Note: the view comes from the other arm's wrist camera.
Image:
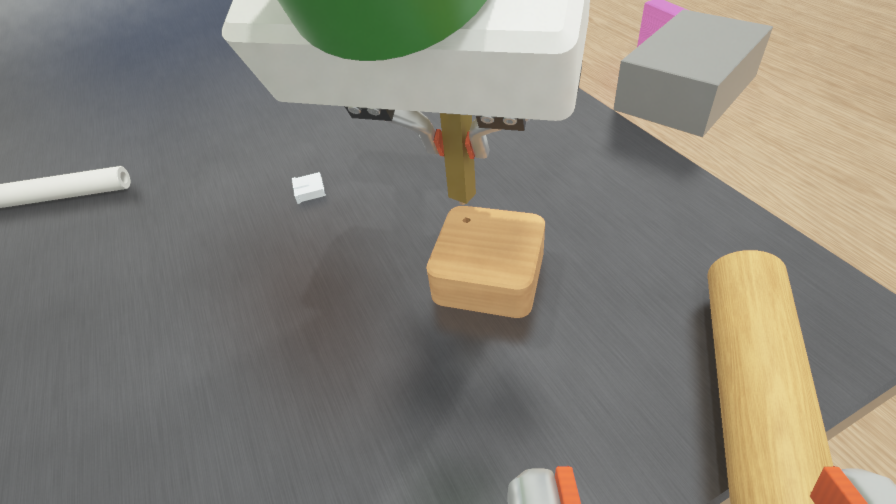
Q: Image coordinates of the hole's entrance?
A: (466, 220)

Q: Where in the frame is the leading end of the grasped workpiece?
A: (462, 202)

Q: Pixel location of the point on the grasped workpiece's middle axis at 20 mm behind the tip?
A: (460, 169)

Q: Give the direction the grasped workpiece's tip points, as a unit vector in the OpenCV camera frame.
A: [0.08, 0.70, 0.71]

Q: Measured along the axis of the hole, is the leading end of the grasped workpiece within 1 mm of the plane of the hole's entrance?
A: No

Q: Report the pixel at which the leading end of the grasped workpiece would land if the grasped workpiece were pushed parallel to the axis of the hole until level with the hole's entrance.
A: (464, 219)

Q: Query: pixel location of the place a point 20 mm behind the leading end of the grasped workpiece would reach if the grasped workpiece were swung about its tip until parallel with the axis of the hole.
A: (459, 170)

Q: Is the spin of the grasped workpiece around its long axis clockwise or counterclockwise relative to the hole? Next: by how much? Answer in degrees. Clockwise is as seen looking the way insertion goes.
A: Unclear from this view: somewhere between 29 degrees clockwise and 18 degrees counterclockwise. I'd look again from closer, or from another side.
